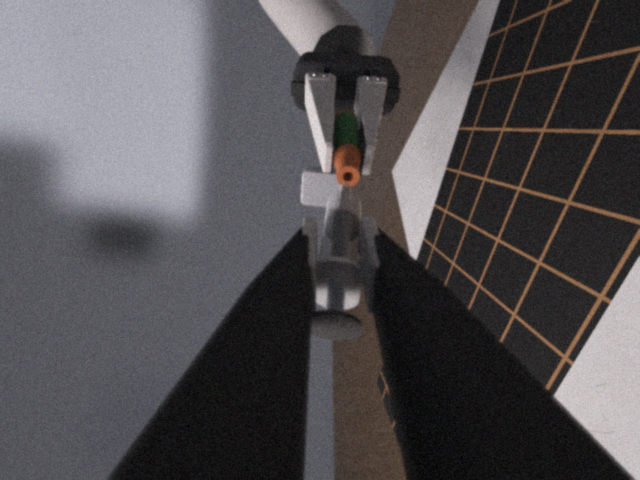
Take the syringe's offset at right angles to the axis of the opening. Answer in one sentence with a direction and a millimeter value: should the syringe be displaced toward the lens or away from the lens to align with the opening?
It should be displaced 2.1 mm away from the lens.

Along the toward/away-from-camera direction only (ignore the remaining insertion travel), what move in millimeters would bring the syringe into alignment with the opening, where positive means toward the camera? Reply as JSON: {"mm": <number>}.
{"mm": -2.1}

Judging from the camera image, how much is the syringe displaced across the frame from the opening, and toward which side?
1.3 mm toward the left

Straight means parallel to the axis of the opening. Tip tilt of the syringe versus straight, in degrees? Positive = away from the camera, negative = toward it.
-6°

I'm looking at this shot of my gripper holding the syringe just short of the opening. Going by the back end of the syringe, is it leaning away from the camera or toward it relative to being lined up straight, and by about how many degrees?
Away from the camera, 6°

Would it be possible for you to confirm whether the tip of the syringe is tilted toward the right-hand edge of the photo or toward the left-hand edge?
It is tilted toward the right-hand edge.

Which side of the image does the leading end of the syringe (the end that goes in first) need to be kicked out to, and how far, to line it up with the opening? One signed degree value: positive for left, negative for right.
4°

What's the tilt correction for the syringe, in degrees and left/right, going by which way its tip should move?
4° left
